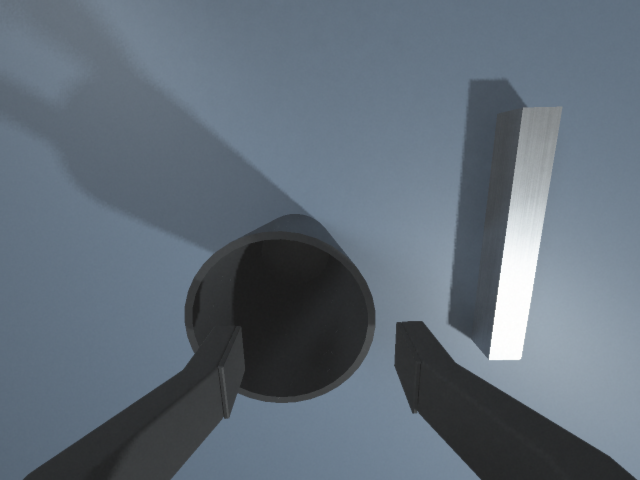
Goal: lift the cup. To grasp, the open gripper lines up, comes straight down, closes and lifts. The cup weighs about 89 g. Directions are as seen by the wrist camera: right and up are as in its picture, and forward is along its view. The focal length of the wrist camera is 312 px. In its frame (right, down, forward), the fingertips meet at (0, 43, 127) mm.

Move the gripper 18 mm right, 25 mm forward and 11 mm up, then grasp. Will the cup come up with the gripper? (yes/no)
yes

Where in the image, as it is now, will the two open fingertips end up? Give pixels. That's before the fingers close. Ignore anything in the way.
(292, 308) and (419, 305)

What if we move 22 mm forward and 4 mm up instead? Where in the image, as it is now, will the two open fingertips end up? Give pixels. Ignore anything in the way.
(254, 322) and (383, 319)

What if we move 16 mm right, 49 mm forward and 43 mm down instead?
(293, 394) and (402, 391)

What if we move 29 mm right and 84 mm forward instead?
(316, 304) and (407, 302)

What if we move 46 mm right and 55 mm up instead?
(357, 214) and (508, 210)
